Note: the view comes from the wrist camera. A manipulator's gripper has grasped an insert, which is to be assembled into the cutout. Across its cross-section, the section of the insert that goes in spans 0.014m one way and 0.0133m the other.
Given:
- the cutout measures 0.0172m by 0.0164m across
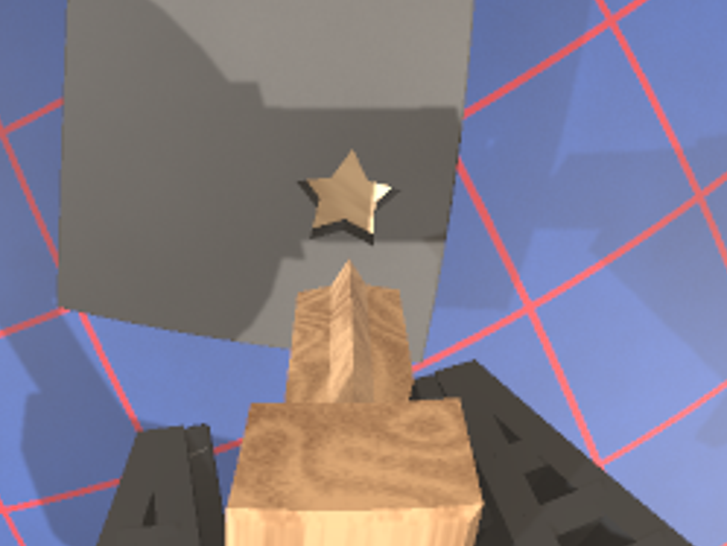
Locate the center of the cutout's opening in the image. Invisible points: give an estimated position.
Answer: (346, 202)

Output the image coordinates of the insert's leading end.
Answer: (347, 305)

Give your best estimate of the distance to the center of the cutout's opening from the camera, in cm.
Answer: 12.6 cm

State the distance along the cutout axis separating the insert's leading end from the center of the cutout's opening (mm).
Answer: 21.6 mm

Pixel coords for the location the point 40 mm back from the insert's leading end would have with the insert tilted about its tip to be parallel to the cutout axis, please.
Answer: (317, 490)

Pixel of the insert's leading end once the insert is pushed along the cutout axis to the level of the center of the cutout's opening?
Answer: (355, 247)

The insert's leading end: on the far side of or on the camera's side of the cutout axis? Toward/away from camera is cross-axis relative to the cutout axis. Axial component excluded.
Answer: Far side

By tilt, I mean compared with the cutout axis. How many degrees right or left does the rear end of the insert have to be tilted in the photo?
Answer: 4° left.

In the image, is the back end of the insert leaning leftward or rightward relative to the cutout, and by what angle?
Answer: Rightward, 4°

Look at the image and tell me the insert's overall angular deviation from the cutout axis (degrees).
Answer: 4 deg
